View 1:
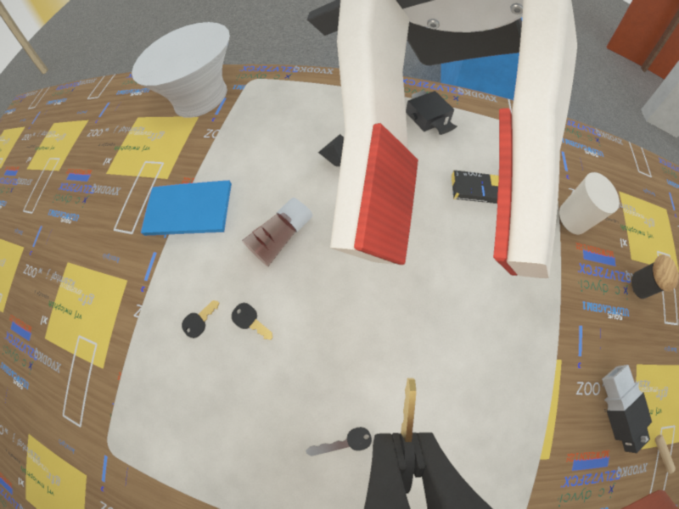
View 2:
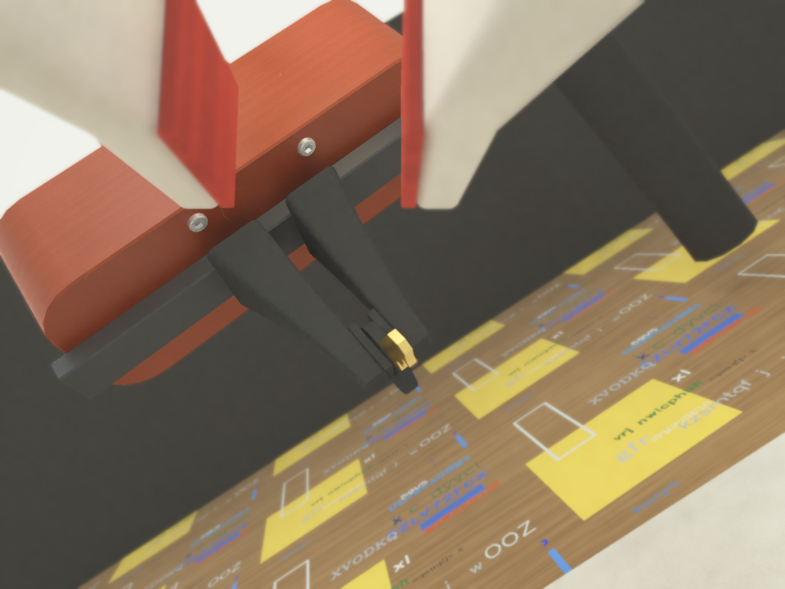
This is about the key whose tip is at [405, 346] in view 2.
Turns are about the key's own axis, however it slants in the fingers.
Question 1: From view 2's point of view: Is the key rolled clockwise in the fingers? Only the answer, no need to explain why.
Yes
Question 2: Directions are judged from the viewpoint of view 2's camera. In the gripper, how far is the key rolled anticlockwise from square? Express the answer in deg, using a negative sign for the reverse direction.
-3
